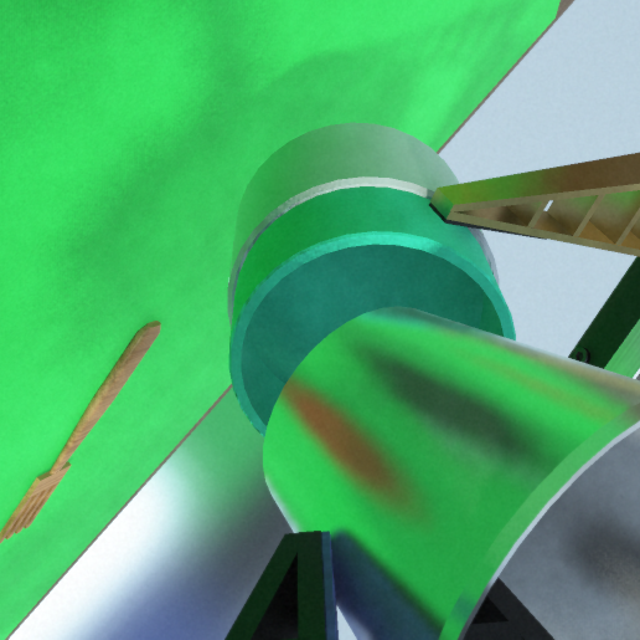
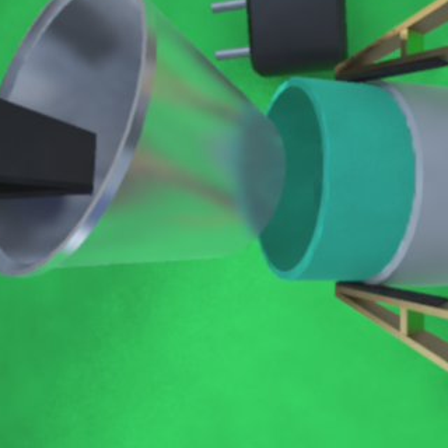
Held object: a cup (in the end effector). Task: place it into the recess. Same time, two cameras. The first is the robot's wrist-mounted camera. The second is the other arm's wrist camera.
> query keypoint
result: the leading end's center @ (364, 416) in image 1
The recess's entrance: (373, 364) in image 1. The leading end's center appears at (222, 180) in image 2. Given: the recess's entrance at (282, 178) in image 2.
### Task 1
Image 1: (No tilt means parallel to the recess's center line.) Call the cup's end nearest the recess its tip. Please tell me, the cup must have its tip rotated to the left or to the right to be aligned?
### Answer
To the right.

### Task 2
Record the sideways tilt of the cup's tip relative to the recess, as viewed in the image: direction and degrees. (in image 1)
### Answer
Left, 33°

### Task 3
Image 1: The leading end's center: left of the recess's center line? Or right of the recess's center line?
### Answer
left

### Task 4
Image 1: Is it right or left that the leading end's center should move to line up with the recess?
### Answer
right

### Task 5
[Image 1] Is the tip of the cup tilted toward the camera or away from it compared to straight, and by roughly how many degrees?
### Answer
Toward the camera, 6°

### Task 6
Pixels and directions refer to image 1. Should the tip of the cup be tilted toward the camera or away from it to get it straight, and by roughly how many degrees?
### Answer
Away from the camera, 6°
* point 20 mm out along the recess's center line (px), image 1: (384, 432)
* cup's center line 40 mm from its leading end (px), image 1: (552, 565)
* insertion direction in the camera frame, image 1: [-0.04, -0.48, 0.87]
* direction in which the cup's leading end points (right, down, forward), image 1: [-0.58, -0.39, 0.71]
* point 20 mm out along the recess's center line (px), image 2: (207, 174)
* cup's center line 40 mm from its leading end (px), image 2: (86, 129)
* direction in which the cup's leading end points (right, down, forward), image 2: [0.68, 0.25, 0.69]
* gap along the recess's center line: 15.4 mm
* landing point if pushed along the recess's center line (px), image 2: (279, 183)
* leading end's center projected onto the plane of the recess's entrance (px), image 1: (357, 365)

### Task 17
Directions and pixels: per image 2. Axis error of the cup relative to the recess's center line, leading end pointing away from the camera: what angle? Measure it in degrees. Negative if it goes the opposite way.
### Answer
31
